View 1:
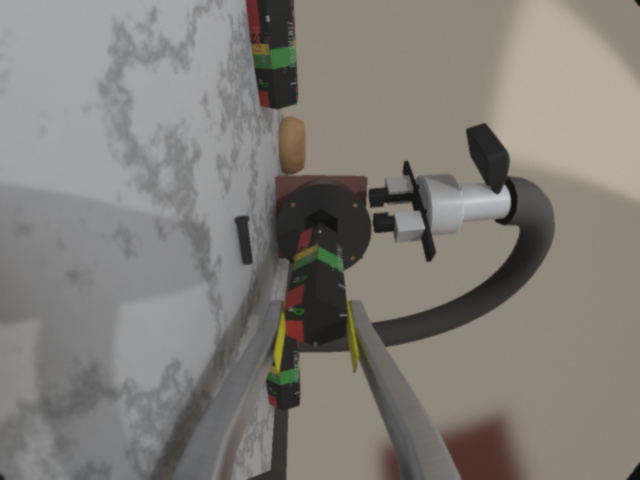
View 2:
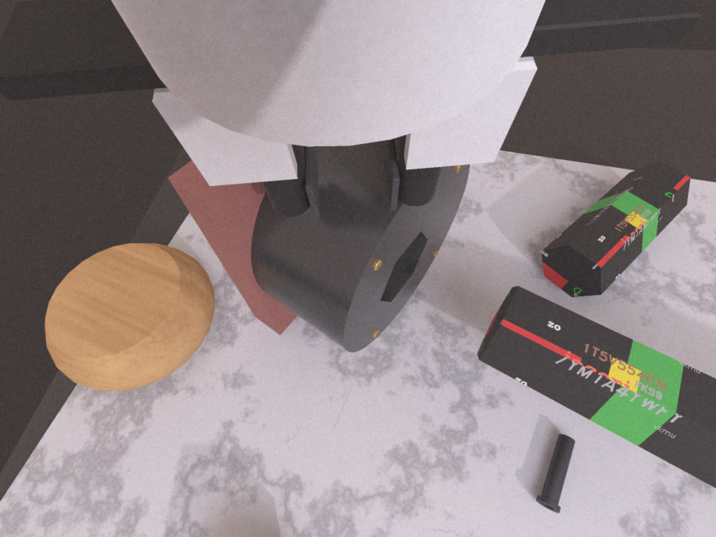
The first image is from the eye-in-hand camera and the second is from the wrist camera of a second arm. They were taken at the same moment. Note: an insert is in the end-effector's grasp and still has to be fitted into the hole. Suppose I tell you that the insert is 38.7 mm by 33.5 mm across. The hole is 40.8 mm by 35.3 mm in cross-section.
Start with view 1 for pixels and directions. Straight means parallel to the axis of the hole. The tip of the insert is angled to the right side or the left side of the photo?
It is angled to the right side.
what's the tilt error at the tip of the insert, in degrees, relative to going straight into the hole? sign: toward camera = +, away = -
+5.0°
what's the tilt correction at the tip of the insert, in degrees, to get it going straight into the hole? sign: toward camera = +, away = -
-5.0°
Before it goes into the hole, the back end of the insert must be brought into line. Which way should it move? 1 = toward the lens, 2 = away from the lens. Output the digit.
1
